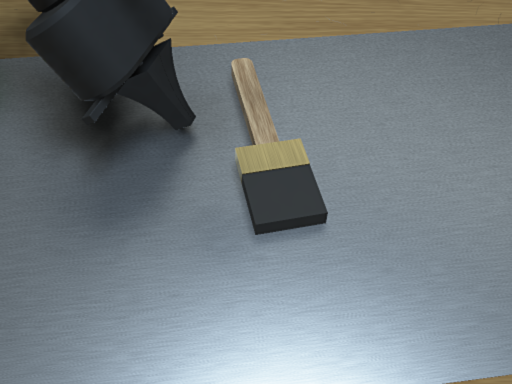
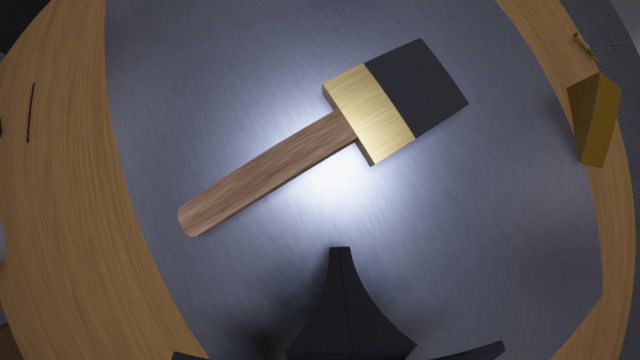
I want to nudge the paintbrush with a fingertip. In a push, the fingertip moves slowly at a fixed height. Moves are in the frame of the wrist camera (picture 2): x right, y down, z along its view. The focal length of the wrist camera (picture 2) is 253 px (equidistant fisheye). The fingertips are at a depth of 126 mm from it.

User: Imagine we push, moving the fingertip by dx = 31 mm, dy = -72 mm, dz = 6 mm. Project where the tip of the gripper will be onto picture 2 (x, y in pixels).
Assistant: (393, 120)

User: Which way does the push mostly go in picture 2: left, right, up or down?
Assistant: up

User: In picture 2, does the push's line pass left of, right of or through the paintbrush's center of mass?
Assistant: Right of it

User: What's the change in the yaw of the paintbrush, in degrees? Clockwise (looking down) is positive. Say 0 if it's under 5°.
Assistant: -15

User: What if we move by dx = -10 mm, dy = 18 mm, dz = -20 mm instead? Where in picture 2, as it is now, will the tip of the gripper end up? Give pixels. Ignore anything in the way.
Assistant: (318, 305)
